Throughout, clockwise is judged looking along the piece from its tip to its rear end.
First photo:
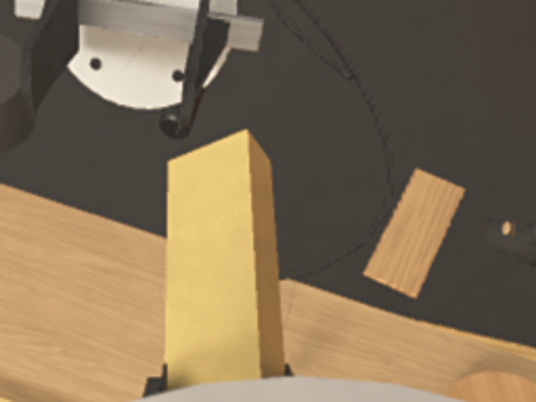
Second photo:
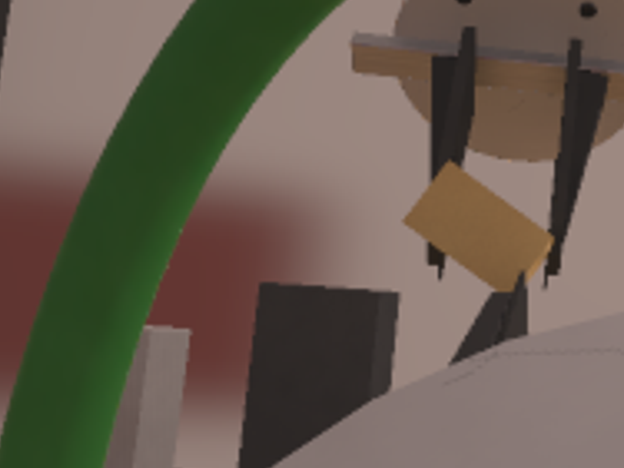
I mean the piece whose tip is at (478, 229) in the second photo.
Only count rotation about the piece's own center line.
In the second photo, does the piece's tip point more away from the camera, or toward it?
toward

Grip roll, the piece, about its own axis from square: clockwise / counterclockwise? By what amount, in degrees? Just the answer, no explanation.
31.0° clockwise

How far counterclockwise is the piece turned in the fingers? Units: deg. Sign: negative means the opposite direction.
-31.0
